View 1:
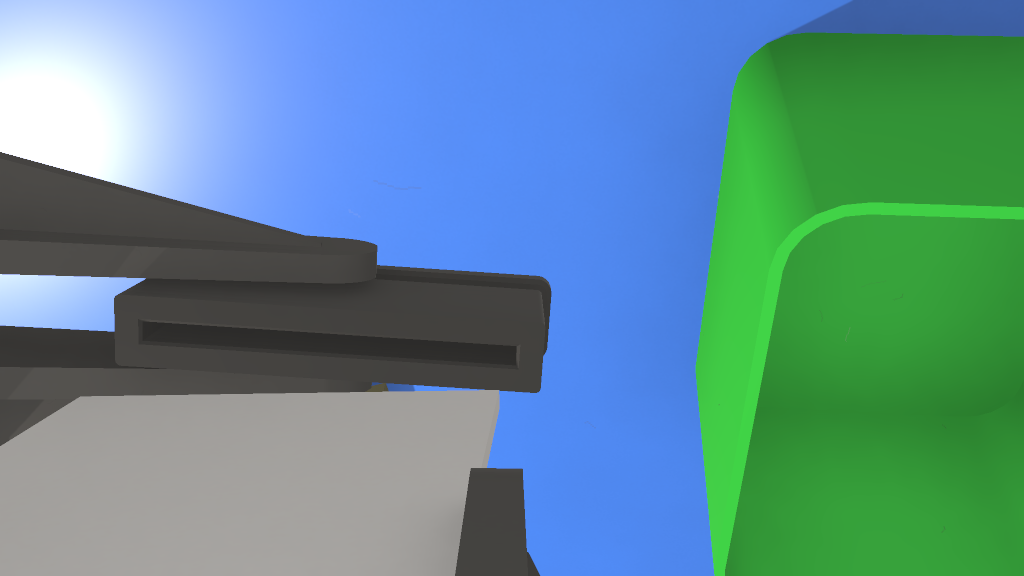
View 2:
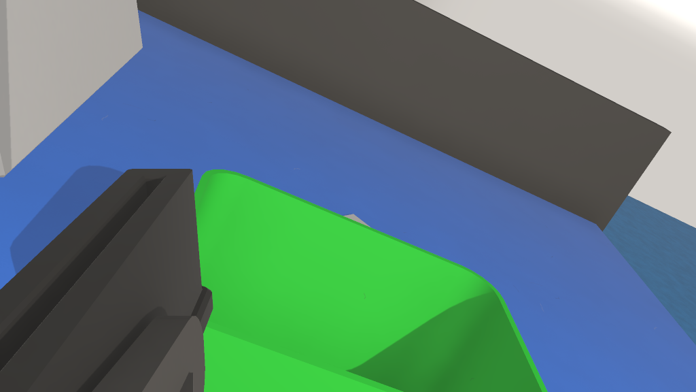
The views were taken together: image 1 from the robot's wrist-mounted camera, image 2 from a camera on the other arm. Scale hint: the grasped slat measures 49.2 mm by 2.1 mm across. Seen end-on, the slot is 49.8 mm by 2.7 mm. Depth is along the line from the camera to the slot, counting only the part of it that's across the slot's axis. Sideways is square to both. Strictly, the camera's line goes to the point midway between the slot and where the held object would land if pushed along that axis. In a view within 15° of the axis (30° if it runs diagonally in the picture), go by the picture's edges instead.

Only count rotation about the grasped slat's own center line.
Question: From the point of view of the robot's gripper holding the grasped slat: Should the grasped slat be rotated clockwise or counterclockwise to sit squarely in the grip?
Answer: clockwise
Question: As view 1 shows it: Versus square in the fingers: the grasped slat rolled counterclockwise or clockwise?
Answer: counterclockwise
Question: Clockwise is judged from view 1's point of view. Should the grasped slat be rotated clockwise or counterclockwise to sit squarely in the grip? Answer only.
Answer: clockwise
